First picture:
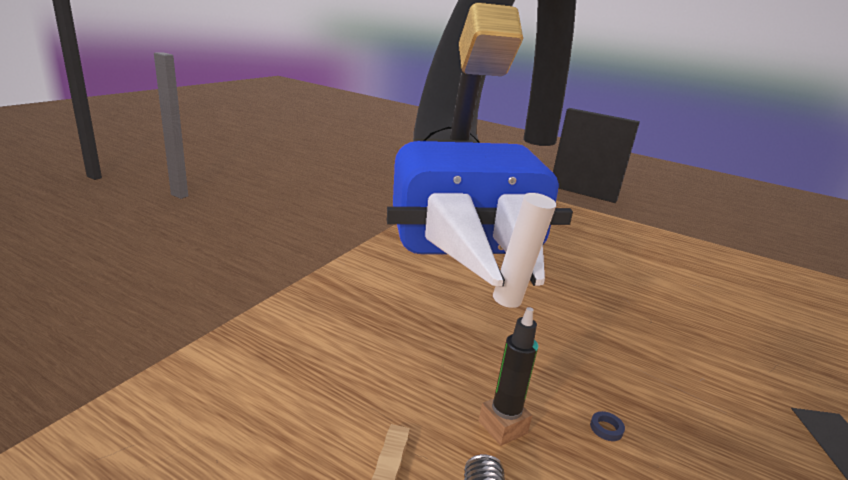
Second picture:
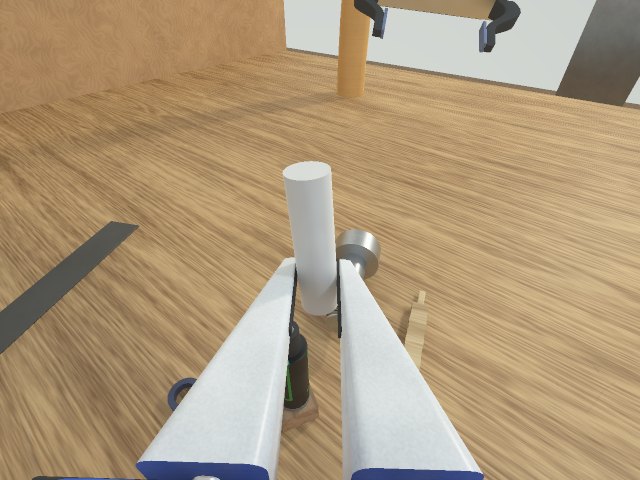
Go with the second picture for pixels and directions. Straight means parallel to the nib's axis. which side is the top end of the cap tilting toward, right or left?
left

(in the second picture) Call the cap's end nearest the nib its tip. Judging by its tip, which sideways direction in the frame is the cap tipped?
Right

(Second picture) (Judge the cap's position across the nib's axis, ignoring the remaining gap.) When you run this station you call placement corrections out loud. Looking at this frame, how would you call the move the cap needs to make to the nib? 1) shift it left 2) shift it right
1

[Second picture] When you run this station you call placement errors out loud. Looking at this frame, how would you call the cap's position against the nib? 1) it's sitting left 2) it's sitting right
2

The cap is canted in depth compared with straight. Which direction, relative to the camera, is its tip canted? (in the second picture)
Toward the camera

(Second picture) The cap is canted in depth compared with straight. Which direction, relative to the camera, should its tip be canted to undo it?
Away from the camera

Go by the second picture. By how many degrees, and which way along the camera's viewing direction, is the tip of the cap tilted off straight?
5.7° toward the camera
